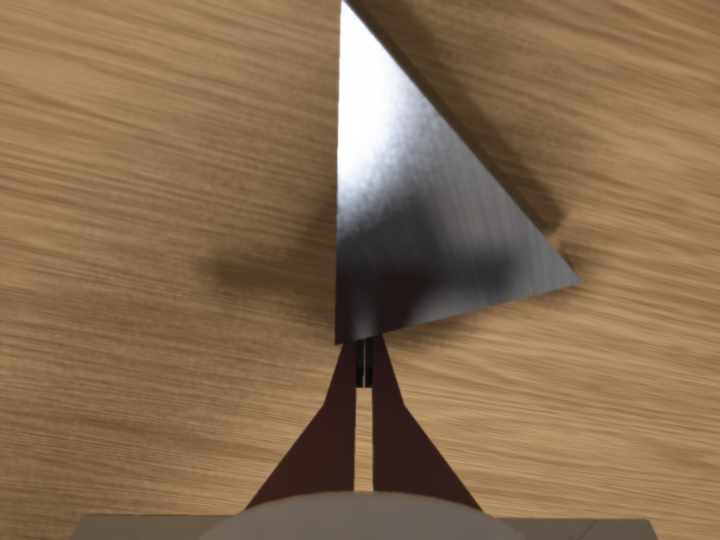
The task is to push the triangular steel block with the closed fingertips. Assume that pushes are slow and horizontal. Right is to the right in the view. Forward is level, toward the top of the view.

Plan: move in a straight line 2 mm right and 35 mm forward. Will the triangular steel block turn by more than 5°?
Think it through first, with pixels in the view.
The push goes from (364, 332) to (372, 246).
In the view, it goes mostly up.
The center of mass is at (420, 215). Projected to the push's height, it's at (418, 202).
The push's line passes left of the center of mass.
Pushing up, left of the center of mass, turns it clockwise.
Answer: Yes

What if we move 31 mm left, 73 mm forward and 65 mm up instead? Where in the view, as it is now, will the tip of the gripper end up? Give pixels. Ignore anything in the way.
(113, 296)
